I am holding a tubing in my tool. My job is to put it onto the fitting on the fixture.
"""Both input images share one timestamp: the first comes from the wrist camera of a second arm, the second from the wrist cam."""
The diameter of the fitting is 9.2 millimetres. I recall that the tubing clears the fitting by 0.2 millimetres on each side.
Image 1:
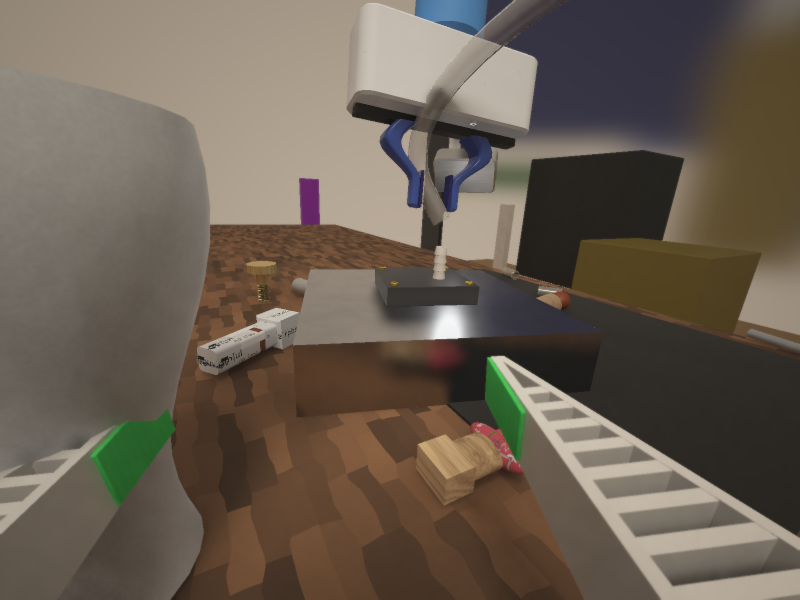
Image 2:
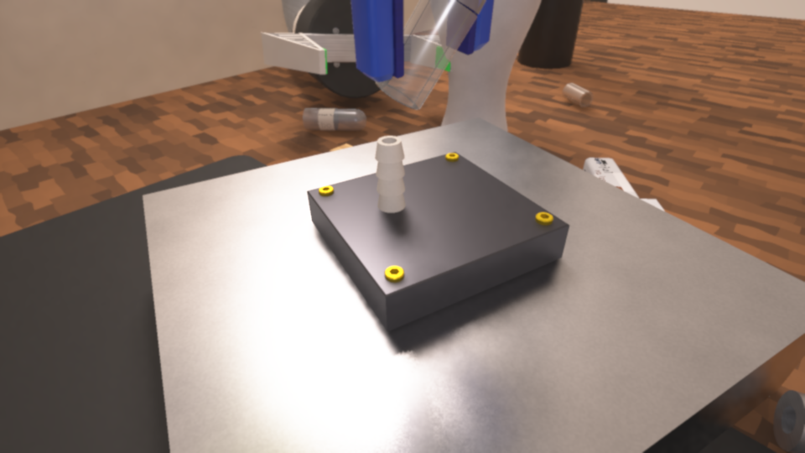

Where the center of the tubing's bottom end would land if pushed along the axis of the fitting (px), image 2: (398, 156)
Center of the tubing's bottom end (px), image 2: (397, 95)
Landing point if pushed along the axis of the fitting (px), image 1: (440, 244)
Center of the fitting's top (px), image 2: (389, 140)
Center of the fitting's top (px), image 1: (441, 246)
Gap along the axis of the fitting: 17 mm
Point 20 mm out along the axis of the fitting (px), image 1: (443, 218)
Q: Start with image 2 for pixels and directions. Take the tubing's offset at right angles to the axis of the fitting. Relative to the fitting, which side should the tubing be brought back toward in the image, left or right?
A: Left
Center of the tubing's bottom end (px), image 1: (441, 221)
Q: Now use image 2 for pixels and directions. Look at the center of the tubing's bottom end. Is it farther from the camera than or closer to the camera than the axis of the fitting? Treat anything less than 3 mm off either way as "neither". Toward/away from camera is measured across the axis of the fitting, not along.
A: Closer
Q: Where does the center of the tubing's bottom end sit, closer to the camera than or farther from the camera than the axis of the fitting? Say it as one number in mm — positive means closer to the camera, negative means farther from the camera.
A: 11
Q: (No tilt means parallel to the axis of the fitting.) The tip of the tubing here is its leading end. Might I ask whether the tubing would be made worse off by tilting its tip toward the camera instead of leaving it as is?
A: Yes
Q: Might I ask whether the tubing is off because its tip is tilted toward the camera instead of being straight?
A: Yes
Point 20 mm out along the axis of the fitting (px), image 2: (386, 72)
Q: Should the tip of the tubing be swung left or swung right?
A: It should be swung right.
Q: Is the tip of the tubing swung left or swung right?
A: It's swung left.
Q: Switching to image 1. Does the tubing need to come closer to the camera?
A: Yes.
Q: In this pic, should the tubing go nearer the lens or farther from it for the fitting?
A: Nearer
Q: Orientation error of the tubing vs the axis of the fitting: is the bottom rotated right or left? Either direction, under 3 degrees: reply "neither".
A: Right
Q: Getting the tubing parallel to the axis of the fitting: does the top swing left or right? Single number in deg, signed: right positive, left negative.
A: 32
